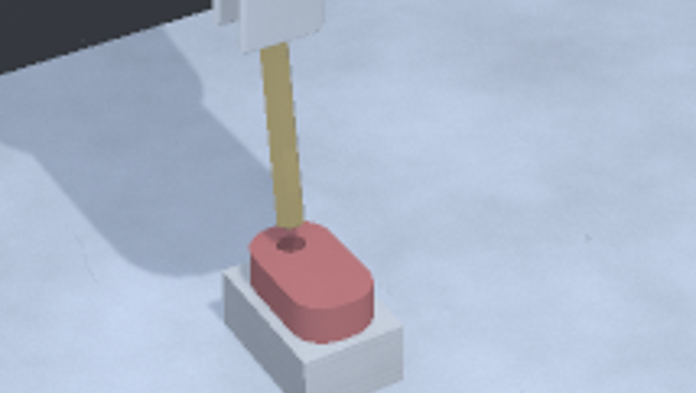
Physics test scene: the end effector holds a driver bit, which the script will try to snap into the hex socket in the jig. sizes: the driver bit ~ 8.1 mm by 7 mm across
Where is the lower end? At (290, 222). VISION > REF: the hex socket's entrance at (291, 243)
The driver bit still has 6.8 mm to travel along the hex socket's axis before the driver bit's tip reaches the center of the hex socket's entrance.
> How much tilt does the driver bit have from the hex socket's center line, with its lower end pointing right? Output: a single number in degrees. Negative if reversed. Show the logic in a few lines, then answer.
Lower end at (290, 222)
50 mm back along its center line: (274, 49)
If it were straight, that would be at (286, 58)
The difference has a component of 11.9 px left
At about 4.0 px/mm, that's 11.9 / 4.0 = 3.0 mm
Its upper end leans asin(3.0 / 50) = 3° that way, so its lower end points right
So: 3
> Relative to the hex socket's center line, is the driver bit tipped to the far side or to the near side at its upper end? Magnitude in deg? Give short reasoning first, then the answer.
Lower end at (290, 222)
50 mm back along its center line: (274, 49)
If it were straight, that would be at (286, 58)
The difference has a component of 11.3 px to the far side
At about 2.01 px/mm, that's 11.3 / 2.01 = 5.6 mm
Its upper end leans asin(5.6 / 50) = 6° that way, so its lower end points to the near side
So: far side, 6°
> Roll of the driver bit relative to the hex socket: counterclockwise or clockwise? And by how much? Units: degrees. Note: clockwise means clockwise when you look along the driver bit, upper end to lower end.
Unclear from this view: somewhere between 35° clockwise and 7° counterclockwise. A closer look or another angle would help.
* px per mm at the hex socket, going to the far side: 2.2
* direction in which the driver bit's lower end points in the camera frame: [0.04, 0.93, 0.38]
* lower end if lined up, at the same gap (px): (290, 222)
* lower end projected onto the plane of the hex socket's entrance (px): (291, 243)
